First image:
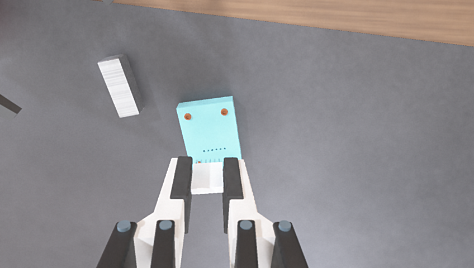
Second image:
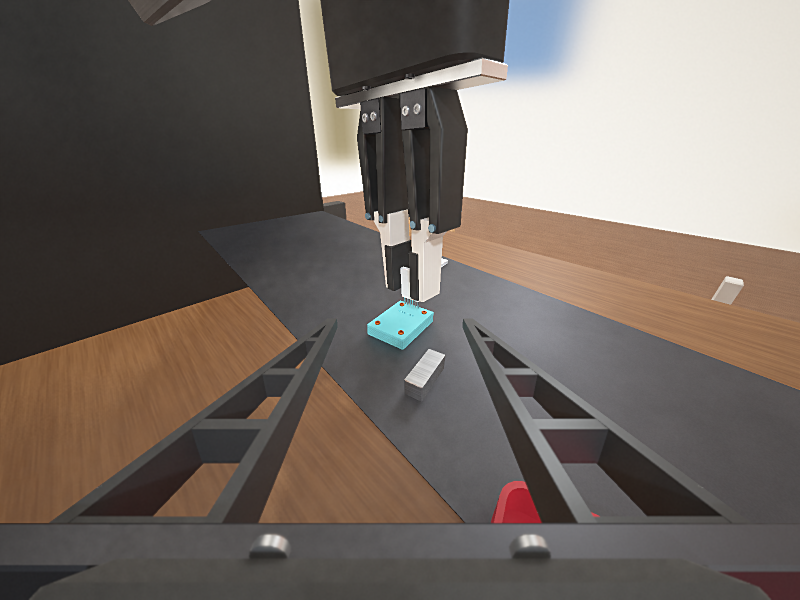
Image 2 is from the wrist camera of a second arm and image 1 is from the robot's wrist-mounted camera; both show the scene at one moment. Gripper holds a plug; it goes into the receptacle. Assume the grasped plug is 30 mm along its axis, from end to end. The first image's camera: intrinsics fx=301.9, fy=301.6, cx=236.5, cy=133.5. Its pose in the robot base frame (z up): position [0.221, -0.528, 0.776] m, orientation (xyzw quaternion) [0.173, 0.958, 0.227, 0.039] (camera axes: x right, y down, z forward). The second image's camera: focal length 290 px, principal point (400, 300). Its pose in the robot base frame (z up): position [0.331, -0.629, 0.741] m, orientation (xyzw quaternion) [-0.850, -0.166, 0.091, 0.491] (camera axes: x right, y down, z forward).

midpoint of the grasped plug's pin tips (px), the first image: (208, 159)
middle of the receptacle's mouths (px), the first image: (214, 149)
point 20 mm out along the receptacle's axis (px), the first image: (212, 168)
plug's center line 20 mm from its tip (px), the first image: (207, 179)
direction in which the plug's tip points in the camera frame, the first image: [-0.07, -0.44, 0.89]
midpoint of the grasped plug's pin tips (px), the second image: (411, 305)
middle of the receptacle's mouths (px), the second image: (406, 313)
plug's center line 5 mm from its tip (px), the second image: (411, 300)
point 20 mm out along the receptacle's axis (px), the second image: (406, 291)
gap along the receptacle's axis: 7.2 mm
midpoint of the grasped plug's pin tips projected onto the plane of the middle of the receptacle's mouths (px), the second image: (411, 313)
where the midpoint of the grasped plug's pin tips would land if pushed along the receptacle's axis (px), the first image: (209, 153)
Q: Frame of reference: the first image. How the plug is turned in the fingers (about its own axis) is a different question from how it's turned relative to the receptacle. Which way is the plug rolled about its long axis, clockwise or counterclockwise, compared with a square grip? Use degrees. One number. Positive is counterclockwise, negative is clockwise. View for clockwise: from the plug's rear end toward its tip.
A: 5.2
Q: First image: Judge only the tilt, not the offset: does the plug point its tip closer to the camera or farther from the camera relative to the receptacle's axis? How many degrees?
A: 1.0 deg farther
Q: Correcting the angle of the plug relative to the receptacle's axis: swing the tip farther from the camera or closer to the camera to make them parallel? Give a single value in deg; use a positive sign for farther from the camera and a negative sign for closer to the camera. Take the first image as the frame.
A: -1.0
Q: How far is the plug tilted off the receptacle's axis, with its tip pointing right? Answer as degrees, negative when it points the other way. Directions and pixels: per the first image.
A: -3.8
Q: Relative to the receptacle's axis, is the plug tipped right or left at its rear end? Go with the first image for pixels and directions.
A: right
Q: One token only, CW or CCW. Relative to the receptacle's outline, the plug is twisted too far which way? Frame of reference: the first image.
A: CW
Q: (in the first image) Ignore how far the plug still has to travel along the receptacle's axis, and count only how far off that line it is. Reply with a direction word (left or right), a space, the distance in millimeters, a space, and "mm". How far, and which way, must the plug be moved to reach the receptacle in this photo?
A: right 2.9 mm
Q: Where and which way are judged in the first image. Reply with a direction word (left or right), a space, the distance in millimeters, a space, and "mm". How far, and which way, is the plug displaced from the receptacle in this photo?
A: left 2.9 mm
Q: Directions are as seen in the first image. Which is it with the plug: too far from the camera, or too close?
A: Too far from the camera, 2.9 mm.
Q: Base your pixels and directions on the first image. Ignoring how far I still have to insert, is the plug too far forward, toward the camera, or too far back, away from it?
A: It's too far back.
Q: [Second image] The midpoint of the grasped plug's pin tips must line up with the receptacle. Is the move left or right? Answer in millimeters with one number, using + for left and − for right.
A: 4.1
